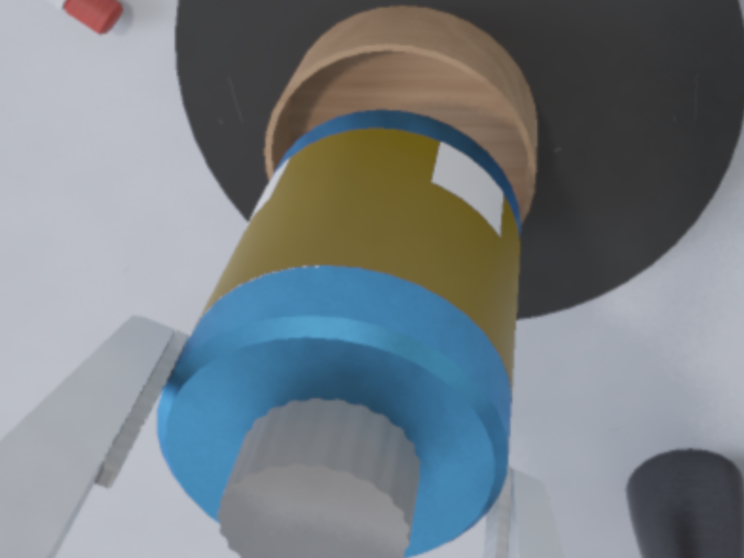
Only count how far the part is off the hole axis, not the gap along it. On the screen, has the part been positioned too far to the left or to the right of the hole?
It has been positioned too far to the right.
